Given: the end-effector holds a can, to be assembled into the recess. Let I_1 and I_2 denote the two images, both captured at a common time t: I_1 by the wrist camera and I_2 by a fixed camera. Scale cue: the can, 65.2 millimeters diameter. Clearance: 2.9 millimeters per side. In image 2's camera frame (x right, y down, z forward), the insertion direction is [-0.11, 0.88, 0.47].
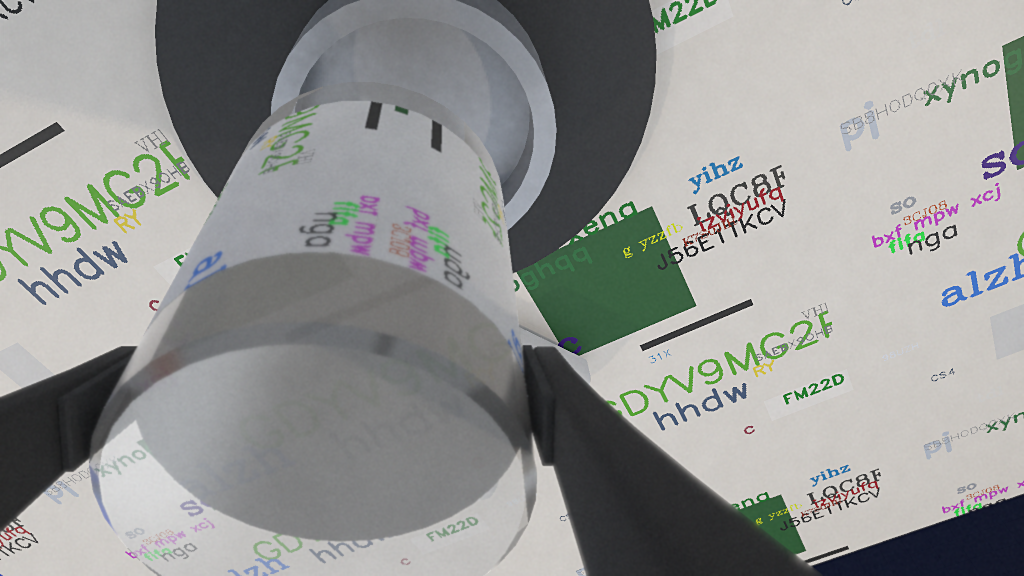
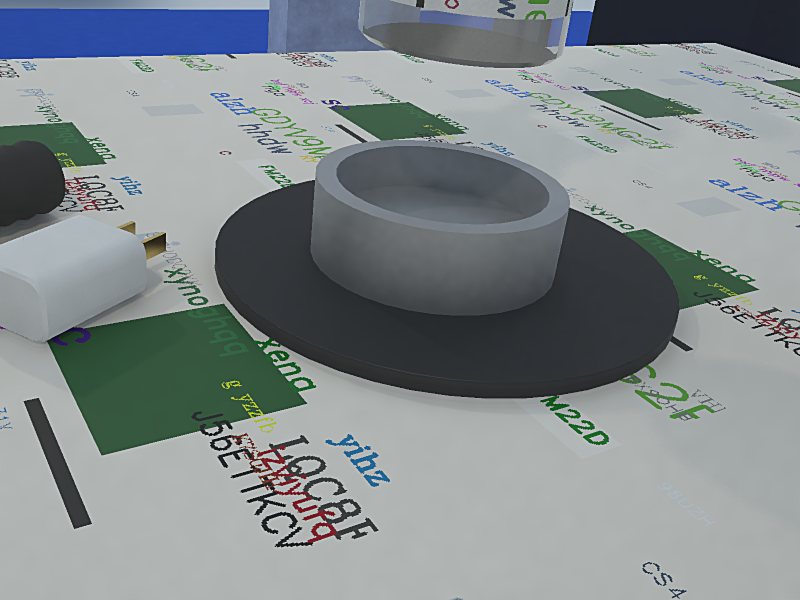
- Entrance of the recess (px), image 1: (415, 139)
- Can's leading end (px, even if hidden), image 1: (373, 206)
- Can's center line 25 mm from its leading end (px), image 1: (363, 258)
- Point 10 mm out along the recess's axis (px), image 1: (414, 153)
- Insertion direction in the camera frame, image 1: [-0.07, -0.56, 0.83]
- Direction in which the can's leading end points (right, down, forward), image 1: [-0.07, -0.56, 0.83]
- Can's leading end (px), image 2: (459, 43)
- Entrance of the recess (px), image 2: (443, 181)
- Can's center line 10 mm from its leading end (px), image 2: (464, 10)
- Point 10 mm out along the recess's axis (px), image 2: (447, 152)
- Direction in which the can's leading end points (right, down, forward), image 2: [-0.11, 0.88, 0.47]
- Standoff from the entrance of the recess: 43.1 mm
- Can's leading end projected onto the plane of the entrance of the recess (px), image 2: (442, 171)
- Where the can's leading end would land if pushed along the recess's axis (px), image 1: (385, 137)
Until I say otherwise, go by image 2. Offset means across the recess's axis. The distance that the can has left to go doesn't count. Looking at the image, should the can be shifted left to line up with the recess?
No
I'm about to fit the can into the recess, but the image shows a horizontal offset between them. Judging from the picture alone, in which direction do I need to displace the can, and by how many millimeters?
Right, 0.8 mm.
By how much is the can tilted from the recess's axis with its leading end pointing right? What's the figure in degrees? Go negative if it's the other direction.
0.0
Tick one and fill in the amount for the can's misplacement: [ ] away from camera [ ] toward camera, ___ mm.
Away from camera, 9.0 mm
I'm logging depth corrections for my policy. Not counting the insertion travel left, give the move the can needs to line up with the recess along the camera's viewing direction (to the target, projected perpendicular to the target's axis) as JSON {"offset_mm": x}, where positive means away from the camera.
{"offset_mm": -9.0}
